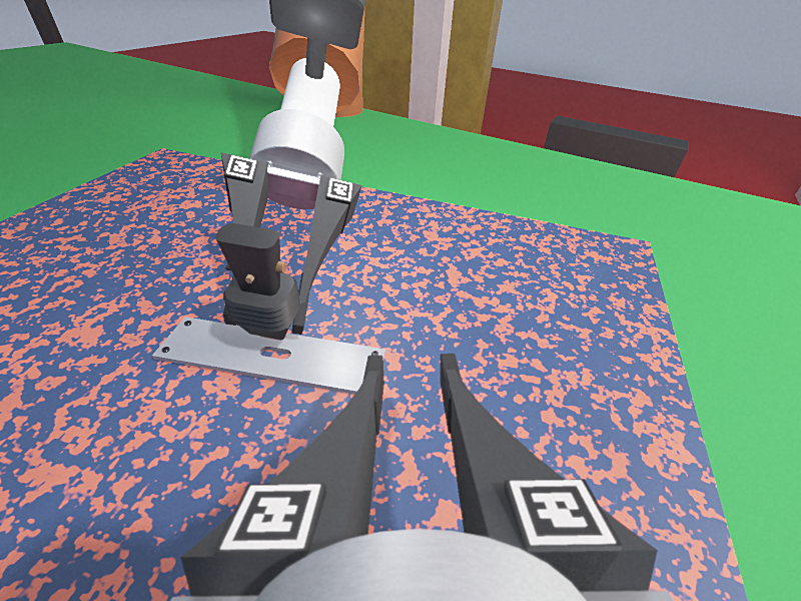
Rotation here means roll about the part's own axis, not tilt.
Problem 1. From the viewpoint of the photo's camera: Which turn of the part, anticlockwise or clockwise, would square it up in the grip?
Anticlockwise
